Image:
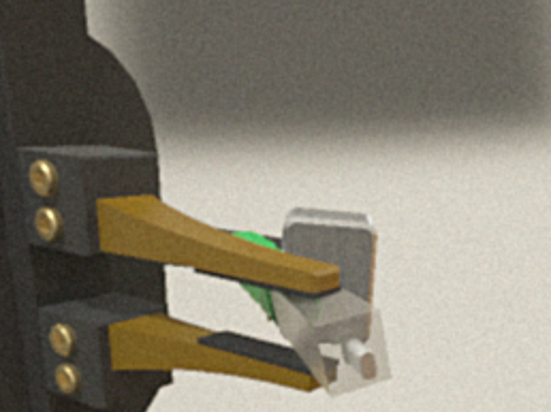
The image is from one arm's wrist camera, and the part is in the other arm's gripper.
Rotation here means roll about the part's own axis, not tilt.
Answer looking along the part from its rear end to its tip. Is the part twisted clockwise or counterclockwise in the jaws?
clockwise

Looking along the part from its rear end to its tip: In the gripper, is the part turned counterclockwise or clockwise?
clockwise

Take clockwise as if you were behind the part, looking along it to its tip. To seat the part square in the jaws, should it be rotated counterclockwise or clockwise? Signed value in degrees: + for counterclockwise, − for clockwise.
13
